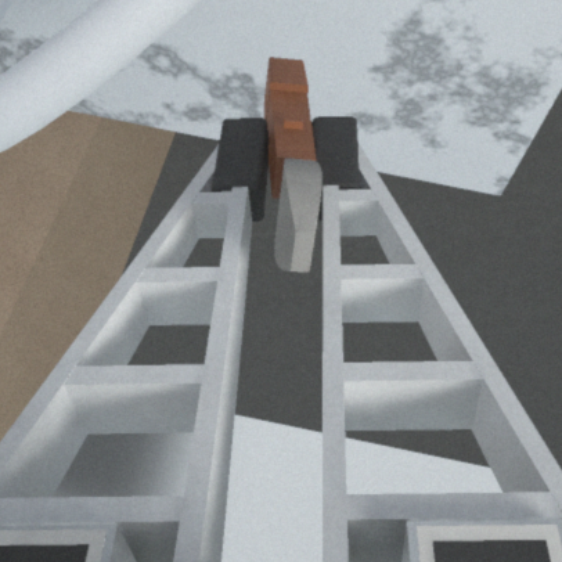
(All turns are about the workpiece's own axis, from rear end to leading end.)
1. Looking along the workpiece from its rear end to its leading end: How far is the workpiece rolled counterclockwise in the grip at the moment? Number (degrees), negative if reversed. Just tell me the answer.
-9
